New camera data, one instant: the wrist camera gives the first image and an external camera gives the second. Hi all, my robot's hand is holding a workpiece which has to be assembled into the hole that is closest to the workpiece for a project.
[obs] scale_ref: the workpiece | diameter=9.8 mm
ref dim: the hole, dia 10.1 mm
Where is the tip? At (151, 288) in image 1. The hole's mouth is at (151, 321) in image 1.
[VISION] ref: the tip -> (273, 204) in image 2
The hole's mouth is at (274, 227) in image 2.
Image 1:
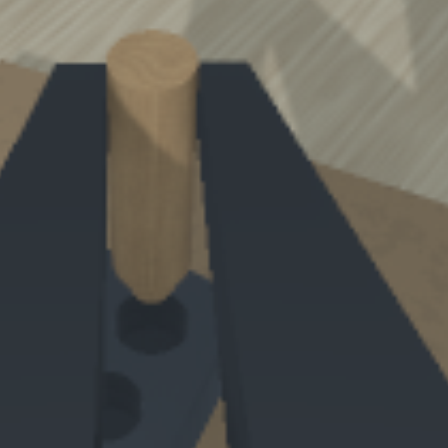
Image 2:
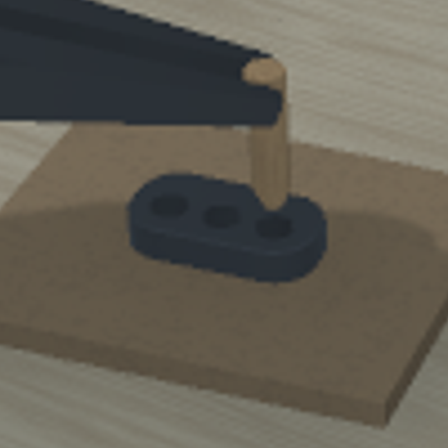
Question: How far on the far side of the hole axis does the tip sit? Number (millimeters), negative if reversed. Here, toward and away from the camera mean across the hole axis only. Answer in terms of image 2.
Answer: 0.0
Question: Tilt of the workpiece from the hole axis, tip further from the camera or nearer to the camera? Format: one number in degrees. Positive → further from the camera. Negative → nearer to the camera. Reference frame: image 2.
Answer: 0
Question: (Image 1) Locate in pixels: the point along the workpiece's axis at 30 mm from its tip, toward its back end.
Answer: (152, 121)
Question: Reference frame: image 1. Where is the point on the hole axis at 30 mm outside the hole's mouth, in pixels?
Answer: (152, 164)
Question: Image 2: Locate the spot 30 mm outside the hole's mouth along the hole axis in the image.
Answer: (268, 126)
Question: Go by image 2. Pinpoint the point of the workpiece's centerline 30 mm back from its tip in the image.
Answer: (267, 102)
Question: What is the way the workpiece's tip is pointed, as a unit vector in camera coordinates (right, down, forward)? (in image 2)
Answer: [-0.06, 0.79, 0.61]
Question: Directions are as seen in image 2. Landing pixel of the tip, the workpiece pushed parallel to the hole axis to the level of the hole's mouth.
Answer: (274, 227)
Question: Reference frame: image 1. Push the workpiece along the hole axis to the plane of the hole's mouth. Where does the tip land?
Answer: (151, 321)
